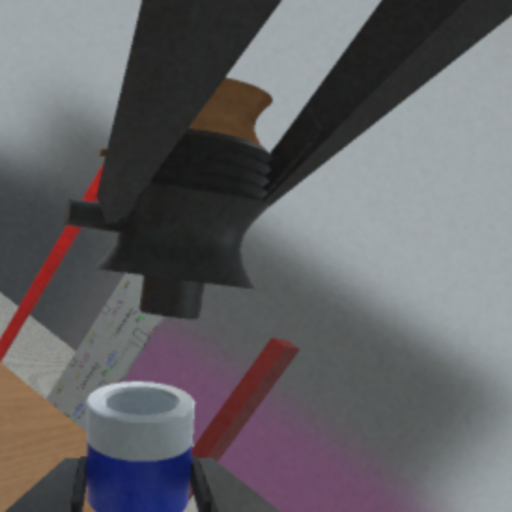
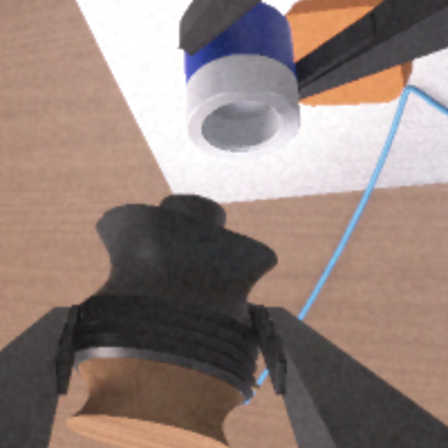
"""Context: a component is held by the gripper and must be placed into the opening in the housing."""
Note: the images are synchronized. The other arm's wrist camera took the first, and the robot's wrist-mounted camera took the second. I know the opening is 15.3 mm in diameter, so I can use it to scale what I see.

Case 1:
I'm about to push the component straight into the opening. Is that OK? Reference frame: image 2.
Not yet. Swing the component's tail end 11 degrees right and 4 degrees closer to the camera, pivoting on its tip. Move the component 11 mm right and 4 mm closer to the camera. Then push it straight in.
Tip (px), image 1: (169, 315)
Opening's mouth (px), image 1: (140, 399)
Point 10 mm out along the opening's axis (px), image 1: (142, 355)
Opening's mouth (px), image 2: (243, 127)
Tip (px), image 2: (193, 209)
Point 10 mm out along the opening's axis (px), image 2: (245, 169)
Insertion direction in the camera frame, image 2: [0.00, -0.88, 0.48]
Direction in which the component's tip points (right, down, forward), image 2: [0.19, -0.90, 0.39]
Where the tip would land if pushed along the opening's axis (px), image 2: (191, 141)
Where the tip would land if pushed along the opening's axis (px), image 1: (166, 384)

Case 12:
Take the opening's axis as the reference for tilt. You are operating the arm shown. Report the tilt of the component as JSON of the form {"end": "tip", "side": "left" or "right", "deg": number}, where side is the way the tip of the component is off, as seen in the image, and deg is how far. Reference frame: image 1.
{"end": "tip", "side": "left", "deg": 6}

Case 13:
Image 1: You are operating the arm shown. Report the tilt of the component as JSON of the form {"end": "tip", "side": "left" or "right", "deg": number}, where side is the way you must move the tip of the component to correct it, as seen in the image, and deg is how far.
{"end": "tip", "side": "right", "deg": 6}
